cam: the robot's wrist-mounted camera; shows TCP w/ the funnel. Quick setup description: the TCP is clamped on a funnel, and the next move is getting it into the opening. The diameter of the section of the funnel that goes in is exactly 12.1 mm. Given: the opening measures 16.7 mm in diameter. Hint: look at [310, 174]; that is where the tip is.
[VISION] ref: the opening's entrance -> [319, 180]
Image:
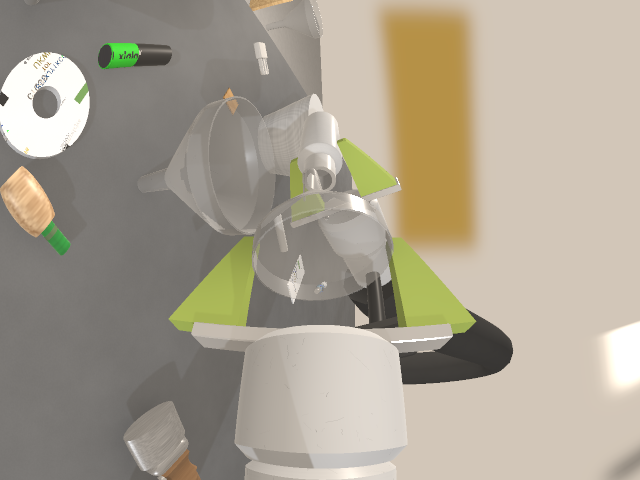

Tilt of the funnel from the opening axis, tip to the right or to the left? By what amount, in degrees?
7 degrees left
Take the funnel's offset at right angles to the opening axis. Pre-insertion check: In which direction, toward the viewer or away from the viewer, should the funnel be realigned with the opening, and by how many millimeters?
Away from the viewer, 4.8 mm
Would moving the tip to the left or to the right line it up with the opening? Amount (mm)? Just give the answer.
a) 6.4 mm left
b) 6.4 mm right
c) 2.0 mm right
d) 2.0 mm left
b
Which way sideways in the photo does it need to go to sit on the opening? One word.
right
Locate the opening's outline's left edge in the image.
[306, 179]
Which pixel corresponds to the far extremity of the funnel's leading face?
[309, 180]
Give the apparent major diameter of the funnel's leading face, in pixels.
15
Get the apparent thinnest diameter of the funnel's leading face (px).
12
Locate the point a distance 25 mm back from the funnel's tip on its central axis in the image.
[313, 197]
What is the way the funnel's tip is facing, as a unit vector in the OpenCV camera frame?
[-0.11, -0.72, 0.69]
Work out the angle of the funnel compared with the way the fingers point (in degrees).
7
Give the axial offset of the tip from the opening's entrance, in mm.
0.8
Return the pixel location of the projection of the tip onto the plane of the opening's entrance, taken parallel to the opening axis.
[310, 173]
